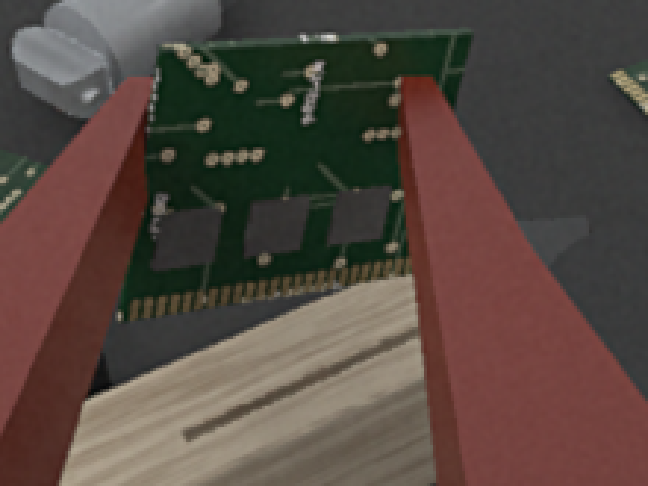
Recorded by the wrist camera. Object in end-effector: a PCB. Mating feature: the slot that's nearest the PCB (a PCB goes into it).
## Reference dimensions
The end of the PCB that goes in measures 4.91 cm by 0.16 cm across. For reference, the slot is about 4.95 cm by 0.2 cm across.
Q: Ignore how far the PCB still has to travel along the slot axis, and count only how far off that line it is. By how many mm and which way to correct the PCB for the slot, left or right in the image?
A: 7.2 mm right

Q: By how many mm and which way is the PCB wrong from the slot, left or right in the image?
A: 7.2 mm left

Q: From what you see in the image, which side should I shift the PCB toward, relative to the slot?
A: The right

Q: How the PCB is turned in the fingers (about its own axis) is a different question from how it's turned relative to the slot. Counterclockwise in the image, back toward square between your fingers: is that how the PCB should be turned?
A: No

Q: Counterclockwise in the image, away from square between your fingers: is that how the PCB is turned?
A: Yes

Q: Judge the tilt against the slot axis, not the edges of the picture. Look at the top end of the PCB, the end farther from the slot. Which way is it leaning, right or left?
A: Right

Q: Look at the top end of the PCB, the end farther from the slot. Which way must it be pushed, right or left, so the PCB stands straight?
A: Left

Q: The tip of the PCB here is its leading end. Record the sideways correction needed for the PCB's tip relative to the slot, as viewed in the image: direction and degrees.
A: Right, 16°

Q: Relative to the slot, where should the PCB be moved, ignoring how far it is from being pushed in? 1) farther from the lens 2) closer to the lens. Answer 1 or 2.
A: 2

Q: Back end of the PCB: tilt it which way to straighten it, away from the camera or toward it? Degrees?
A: Toward the camera, 6°

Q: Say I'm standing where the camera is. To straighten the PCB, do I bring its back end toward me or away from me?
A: Toward

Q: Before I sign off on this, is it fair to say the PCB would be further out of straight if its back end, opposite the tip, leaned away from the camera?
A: Yes
